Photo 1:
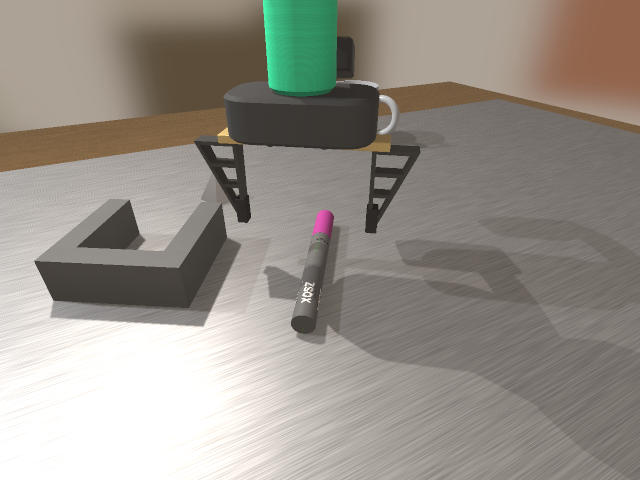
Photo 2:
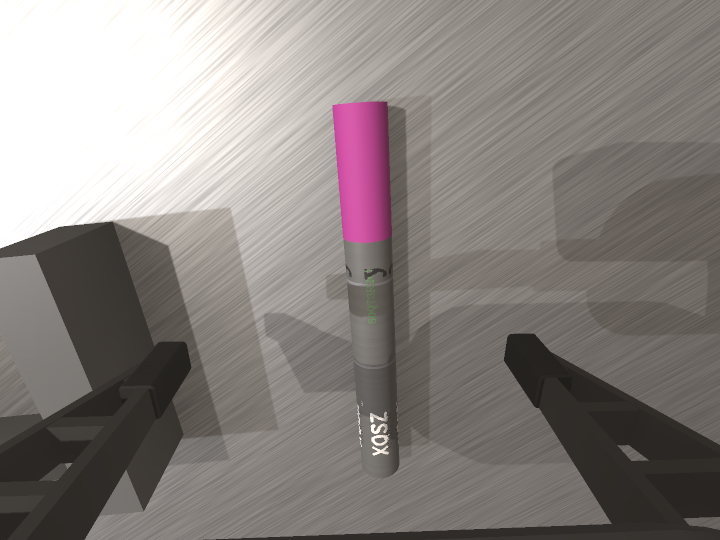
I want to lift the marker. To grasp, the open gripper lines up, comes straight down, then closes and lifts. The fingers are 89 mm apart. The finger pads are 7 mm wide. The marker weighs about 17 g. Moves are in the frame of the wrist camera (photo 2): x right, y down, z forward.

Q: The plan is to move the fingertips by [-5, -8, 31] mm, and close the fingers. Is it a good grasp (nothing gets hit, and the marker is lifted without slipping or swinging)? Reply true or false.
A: true

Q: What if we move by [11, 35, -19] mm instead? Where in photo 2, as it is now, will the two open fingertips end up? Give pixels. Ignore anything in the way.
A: [202, 526] and [582, 512]

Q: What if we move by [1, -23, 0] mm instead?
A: [192, 272] and [507, 267]
